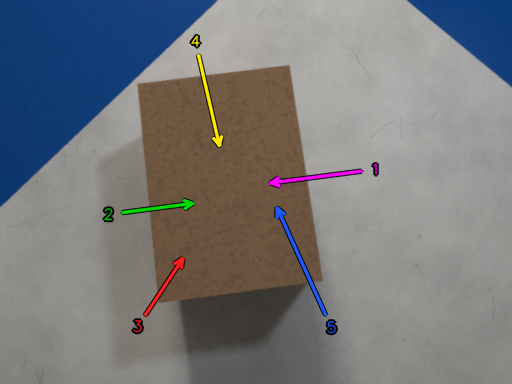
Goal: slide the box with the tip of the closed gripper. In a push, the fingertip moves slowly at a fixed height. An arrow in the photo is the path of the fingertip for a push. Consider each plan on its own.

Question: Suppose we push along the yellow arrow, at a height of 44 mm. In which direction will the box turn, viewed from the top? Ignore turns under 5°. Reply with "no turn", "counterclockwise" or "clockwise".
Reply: no turn

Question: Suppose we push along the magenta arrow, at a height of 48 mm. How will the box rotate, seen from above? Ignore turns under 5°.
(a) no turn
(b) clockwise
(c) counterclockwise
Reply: a
